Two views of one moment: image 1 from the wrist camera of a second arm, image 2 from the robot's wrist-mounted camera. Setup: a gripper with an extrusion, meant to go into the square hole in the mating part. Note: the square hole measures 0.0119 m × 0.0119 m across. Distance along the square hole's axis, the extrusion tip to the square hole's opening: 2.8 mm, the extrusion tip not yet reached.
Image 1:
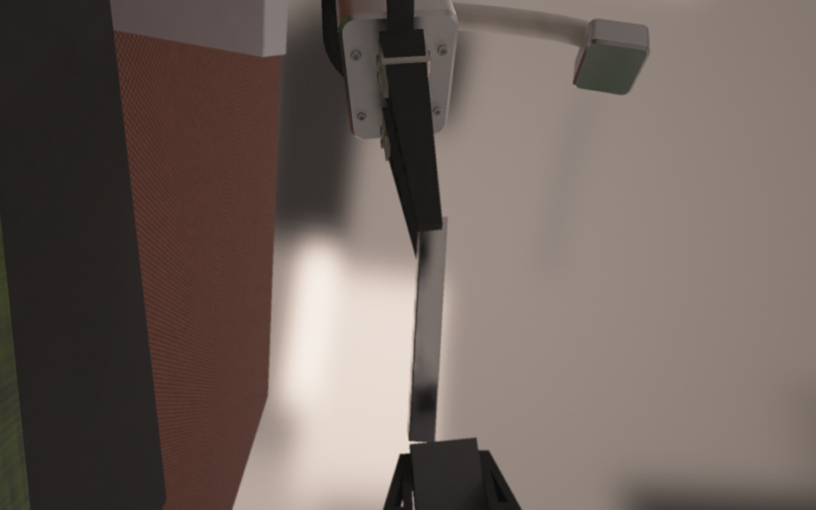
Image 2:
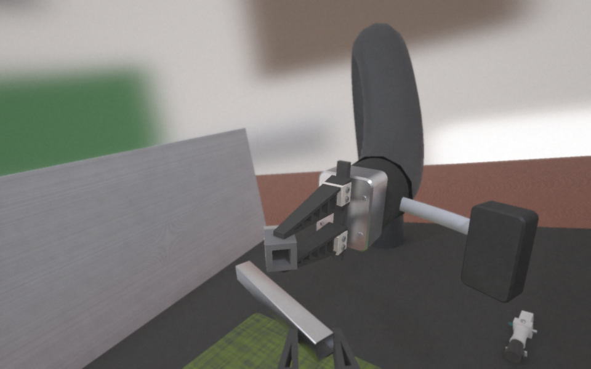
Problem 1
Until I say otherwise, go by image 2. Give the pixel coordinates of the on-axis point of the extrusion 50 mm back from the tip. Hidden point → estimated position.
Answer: (284, 308)
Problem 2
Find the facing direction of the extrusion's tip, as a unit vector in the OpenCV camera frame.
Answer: [-0.55, -0.16, 0.82]
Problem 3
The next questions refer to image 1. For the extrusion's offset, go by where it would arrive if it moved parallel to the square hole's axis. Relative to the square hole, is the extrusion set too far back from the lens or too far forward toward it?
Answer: Too far back from the lens, 24 mm.
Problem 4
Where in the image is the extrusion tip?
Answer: (420, 436)
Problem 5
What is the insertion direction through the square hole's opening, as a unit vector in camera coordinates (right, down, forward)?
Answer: [0.09, 0.91, -0.41]
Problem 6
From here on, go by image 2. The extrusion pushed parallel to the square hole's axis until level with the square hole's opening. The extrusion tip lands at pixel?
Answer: (243, 267)
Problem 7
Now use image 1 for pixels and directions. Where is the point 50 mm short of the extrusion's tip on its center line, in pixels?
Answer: (428, 304)
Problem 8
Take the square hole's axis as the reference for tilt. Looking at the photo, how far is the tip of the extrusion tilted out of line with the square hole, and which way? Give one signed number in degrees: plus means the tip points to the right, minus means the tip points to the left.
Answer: -8.9°
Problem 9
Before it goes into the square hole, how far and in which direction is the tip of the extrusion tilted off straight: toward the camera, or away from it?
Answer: 24.9° away from the camera
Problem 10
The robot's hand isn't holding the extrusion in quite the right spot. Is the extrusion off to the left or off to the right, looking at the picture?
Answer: It's off to the left.
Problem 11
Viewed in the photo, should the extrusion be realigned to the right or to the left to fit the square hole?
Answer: Right
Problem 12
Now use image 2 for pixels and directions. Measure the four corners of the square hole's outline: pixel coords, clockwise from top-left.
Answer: (272, 250), (290, 248), (291, 264), (272, 266)
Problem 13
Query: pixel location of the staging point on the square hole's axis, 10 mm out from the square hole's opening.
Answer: (283, 266)
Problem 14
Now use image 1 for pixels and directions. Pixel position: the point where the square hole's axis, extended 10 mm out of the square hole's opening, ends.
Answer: (437, 408)
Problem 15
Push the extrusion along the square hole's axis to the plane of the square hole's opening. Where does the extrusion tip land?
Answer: (421, 443)
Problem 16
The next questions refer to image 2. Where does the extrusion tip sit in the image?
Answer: (243, 270)
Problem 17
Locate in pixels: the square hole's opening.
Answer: (281, 257)
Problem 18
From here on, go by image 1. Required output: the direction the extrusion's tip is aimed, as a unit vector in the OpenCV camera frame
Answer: [-0.05, 1.00, 0.01]
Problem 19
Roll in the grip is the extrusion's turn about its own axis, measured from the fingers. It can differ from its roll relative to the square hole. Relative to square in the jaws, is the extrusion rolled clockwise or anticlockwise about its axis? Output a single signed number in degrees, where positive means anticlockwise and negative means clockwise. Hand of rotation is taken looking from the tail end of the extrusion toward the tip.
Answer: 5.3
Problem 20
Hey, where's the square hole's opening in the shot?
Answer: (440, 441)
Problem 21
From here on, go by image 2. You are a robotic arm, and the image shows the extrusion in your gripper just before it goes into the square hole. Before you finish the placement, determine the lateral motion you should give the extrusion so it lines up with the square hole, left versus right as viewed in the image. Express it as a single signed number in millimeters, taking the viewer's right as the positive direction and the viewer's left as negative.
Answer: +25 mm
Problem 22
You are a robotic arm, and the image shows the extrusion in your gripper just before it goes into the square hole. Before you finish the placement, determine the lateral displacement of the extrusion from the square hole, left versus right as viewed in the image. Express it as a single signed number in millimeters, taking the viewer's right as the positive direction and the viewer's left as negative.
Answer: -25 mm
